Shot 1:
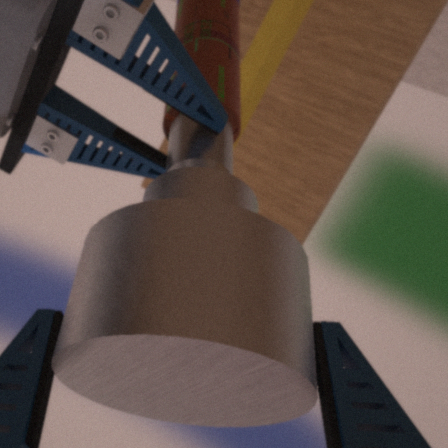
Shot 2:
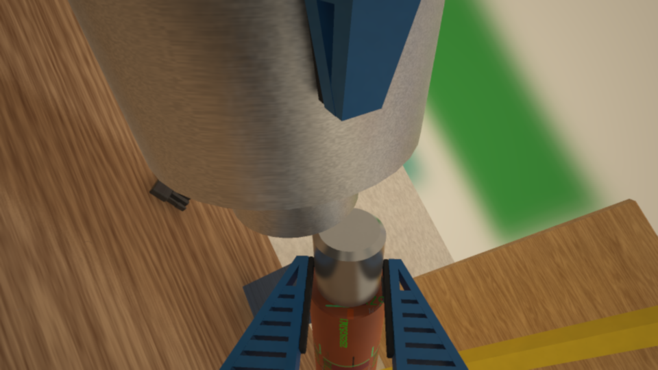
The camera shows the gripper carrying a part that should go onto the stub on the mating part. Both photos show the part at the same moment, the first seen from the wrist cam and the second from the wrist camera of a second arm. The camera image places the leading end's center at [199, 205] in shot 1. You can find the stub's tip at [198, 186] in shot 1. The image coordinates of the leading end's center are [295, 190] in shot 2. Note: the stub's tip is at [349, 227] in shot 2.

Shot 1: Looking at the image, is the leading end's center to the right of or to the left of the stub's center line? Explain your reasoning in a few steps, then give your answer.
Leading end at [199, 205], stub at [198, 186]
Gap along the axis ≈ 20.3 mm
Pushed straight on, it lands at [202, 153]
Its miss has a component of 2.4 px to the right
Scale that way ≈ 3.07 px/mm
Offset = 2.4 / 3.07 = 0.8 mm
Final answer: right
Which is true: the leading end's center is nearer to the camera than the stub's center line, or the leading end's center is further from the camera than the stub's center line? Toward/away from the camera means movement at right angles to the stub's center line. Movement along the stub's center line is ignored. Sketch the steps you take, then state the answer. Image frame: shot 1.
Shot 1: leading end at [199, 205], stub at [198, 186]
Shot 2: leading end at [295, 190], stub at [349, 227]
Let g be the gap along the axis, d the offset away from shot 1's camera, and s the offset to the right in shot 1
s ≈ 0.8 mm
In shot 1 it looks 5.5 mm out along the axis: 0.77 g + 0.63 d = 5.5
In shot 2 it looks -14.3 mm across the axis (right is positive): 0.87 d - 0.49 s = -14.3
Solving: g = 20.2 mm, d = -16.0 mm
Final answer: nearer
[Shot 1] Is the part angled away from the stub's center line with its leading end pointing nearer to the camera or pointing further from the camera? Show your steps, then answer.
Leading end at [199, 205]
50 mm back along its center line: [181, 378]
If it were straight, that would be at [191, 381]
The difference has a component of 1.8 px nearer to the camera
At about 1.35 px/mm, that's 1.8 / 1.35 = 1.3 mm
Its rear end leans asin(1.3 / 50) = 1° that way, so its leading end points further from the camera
Final answer: further
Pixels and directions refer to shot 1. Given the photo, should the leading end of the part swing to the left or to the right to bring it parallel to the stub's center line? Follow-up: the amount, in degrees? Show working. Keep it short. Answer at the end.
Leading end at [199, 205]
50 mm back along its center line: [181, 378]
If it were straight, that would be at [191, 381]
The difference has a component of 9.6 px to the left
At about 4.45 px/mm, that's 9.6 / 4.45 = 2.2 mm
Its rear end leans asin(2.2 / 50) = 3° that way, so its leading end points to the right
Final answer: 3° left
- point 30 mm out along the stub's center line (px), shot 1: [194, 262]
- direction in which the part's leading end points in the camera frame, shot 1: [0.13, -0.79, 0.60]
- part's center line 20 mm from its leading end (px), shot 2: [287, 123]
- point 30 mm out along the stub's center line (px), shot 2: [351, 145]
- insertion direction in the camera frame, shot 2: [0.01, 0.79, 0.62]
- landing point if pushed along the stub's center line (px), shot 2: [301, 243]
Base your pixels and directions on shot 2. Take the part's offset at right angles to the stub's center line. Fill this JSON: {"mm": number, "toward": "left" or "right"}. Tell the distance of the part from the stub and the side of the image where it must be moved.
{"mm": 15.0, "toward": "right"}
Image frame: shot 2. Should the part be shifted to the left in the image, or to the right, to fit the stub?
It should be shifted to the right.
